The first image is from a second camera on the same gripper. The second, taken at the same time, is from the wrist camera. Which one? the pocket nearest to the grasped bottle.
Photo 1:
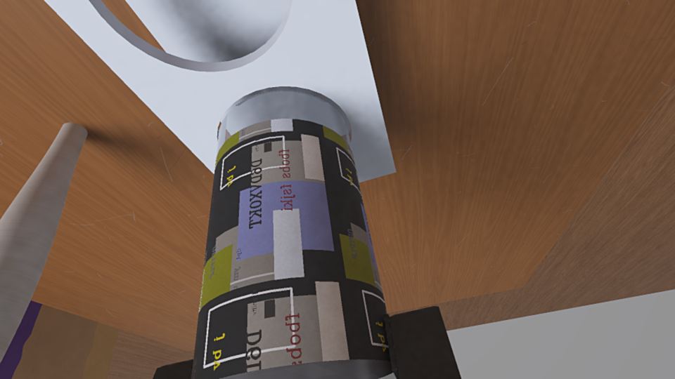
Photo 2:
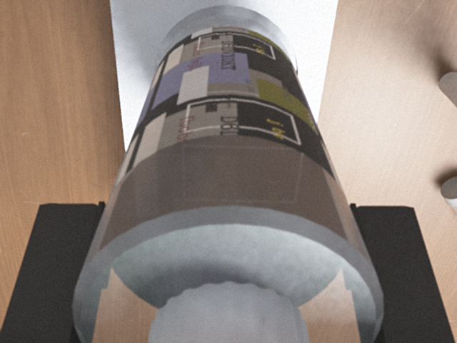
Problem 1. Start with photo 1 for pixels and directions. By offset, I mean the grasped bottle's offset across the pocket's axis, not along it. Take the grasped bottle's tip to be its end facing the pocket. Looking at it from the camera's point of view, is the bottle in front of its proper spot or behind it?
front
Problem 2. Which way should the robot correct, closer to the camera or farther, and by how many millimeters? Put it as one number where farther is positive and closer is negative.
+1.4 mm
